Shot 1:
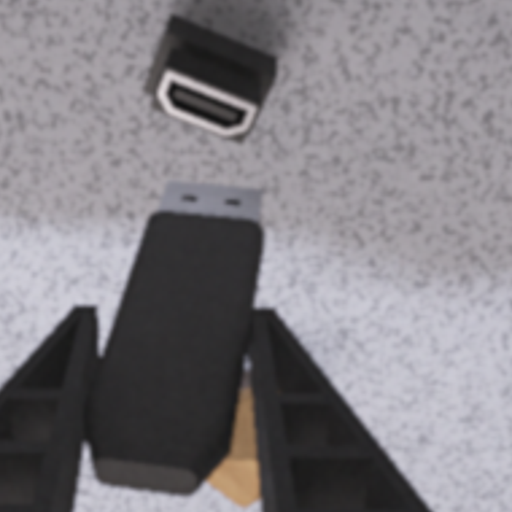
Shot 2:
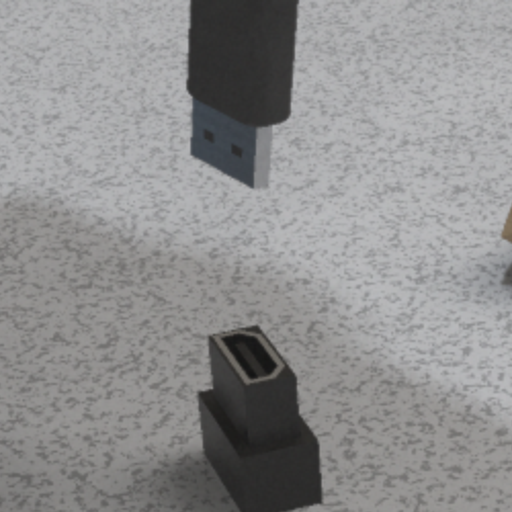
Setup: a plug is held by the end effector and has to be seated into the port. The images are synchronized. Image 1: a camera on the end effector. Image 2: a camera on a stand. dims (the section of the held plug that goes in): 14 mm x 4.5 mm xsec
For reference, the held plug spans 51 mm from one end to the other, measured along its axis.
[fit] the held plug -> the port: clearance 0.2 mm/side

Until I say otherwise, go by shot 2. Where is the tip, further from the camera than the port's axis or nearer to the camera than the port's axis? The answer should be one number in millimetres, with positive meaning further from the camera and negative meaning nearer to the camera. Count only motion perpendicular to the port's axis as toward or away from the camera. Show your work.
Shot 2: tip at (234, 170), port at (250, 355)
Shot 1: tip at (215, 196), port at (204, 107)
Let g be the gap along the axis, d the offset away from shot 2's camera, and s the offset to the right in shot 2
s ≈ 0.0 mm
In shot 2 it looks 25.3 mm out along the axis: 0.89 g + 0.46 d = 25.3
In shot 1 it looks 3.7 mm across the axis (right is positive): 0.88 d - 0.47 s = 3.7
Solving: g = 26.3 mm, d = 4.2 mm
Answer: 4.2
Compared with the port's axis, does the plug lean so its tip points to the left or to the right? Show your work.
Tip at (234, 170)
20 mm back along its center line: (242, 25)
If it were straight, that would be at (220, 26)
The difference has a component of 21.2 px to the right
At about 7.59 px/mm, that's 21.2 / 7.59 = 2.8 mm
Its back end leans asin(2.8 / 20) = 8° that way, so its tip points to the left
Answer: Left
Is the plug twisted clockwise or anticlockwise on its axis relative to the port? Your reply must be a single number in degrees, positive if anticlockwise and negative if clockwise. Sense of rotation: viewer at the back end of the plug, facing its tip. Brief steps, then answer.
Across its tip, its midline runs from (221, 173) to (246, 167)
Matched to the port, that would run from (218, 171) to (249, 169)
So it's rolled about 21° anticlockwise
Answer: 21
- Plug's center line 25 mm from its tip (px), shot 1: (186, 311)
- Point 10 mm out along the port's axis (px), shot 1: (200, 132)
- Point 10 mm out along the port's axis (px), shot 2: (245, 291)
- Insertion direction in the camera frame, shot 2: [0.06, 0.81, 0.58]
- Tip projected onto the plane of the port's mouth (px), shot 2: (249, 341)
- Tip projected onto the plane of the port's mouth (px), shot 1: (224, 121)
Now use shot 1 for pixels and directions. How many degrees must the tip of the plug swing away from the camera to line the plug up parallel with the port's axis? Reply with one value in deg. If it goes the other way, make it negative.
7
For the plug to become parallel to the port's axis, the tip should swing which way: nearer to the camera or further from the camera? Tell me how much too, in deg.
7 deg further
